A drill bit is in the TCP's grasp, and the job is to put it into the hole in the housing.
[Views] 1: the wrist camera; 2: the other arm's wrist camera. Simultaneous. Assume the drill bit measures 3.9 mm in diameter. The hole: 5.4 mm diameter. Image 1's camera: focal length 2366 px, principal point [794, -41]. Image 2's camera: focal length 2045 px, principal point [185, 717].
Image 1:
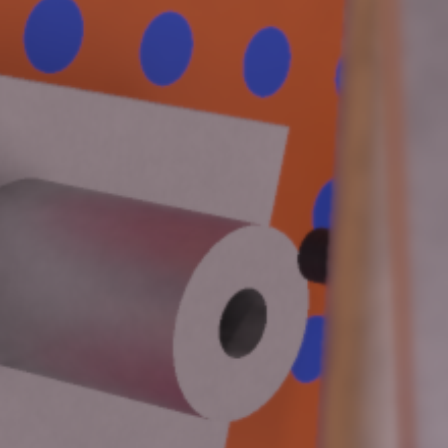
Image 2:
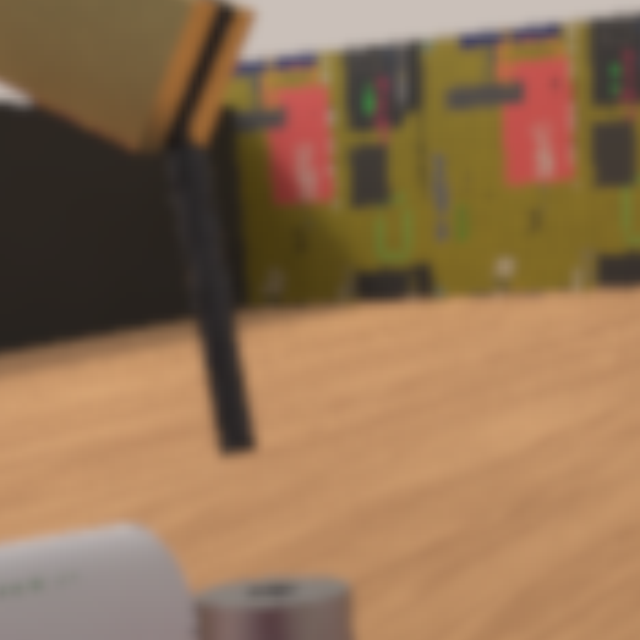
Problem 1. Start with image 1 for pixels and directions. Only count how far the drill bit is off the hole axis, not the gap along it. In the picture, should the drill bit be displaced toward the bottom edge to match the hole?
Yes
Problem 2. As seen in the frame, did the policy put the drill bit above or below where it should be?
Above
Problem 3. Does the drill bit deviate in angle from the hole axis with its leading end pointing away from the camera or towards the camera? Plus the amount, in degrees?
away, 8°
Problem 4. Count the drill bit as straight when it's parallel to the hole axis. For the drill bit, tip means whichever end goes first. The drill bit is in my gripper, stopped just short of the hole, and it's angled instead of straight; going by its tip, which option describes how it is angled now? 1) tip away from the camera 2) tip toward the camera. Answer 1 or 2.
1
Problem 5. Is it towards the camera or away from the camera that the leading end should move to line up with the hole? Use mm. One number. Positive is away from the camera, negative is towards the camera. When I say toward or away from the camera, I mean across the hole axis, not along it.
+8.8
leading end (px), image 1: [314, 254]
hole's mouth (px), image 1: [243, 323]
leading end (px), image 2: [238, 454]
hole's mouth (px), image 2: [272, 590]
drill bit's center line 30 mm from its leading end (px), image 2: [184, 143]
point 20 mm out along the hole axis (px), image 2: [257, 376]
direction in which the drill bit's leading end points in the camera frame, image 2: [0.18, 0.97, 0.13]
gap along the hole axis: 11.9 mm
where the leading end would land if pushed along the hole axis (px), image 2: [247, 573]
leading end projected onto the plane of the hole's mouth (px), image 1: [187, 227]
